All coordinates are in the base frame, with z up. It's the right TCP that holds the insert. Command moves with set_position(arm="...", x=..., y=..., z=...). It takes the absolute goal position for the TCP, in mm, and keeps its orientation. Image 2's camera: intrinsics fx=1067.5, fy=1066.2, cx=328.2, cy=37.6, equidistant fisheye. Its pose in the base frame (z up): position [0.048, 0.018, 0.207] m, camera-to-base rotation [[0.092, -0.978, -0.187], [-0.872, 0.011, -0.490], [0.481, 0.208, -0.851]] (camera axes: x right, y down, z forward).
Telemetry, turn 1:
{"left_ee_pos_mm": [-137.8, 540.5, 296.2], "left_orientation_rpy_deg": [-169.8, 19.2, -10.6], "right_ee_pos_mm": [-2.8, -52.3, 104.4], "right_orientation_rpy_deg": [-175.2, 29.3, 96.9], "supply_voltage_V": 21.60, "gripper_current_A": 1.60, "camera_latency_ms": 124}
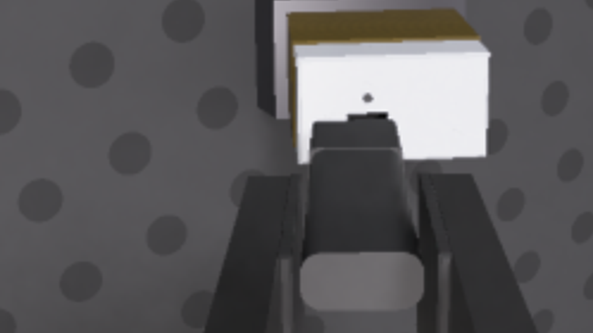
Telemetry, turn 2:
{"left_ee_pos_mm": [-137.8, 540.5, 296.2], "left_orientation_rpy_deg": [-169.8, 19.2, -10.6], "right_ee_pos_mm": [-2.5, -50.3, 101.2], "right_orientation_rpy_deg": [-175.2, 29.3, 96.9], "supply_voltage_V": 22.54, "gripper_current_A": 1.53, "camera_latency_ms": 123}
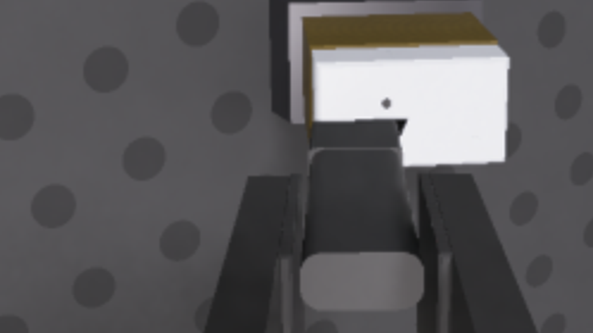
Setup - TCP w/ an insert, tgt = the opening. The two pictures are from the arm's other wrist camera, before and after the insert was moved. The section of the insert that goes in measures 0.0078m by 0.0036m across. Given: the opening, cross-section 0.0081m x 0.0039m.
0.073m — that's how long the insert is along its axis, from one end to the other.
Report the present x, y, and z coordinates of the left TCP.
[-137.8, 540.5, 296.2]
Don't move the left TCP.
set_position(arm="left", x=-137.8, y=540.5, z=296.2)
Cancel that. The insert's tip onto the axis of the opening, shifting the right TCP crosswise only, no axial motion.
set_position(arm="right", x=-2.1, y=-55.8, z=103.7)
